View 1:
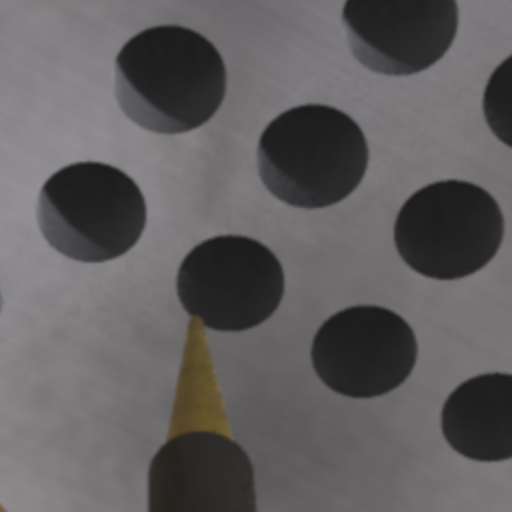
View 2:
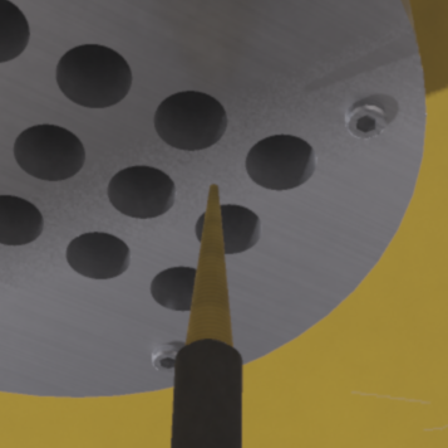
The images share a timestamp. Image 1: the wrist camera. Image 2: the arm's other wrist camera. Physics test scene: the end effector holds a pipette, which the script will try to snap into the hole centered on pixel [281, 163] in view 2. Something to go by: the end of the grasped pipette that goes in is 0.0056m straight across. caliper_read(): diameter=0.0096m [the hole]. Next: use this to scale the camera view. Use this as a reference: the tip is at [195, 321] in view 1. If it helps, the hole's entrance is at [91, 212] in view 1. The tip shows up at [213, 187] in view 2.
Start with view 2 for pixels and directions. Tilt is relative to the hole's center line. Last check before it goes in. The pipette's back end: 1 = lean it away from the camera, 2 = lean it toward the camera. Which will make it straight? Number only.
2
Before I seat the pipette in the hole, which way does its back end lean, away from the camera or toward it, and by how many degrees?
Away from the camera, by 4 degrees.
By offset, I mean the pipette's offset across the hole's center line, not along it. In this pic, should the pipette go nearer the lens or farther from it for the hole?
Farther
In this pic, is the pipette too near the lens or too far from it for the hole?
Too near
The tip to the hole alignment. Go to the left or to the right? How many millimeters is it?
Right, 8.7 mm
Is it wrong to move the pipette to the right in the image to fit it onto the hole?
No
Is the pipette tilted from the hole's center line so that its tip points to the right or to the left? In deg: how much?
Right, 1 degree
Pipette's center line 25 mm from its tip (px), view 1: [200, 464]
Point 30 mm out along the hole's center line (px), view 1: [70, 387]
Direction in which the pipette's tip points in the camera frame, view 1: [-0.02, -0.47, 0.88]
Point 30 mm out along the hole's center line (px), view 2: [290, 329]
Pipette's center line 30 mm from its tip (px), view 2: [208, 382]
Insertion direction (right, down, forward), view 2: [0.01, -0.77, 0.64]
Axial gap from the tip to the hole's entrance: 10.6 mm
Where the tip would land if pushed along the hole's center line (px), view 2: [213, 133]
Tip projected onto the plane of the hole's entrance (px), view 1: [196, 264]
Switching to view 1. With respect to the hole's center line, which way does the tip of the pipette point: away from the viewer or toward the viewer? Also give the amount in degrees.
Away, 4 degrees
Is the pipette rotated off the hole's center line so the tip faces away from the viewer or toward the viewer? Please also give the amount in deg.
Away, 4 degrees
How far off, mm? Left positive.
-9.4 mm
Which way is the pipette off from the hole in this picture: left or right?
right
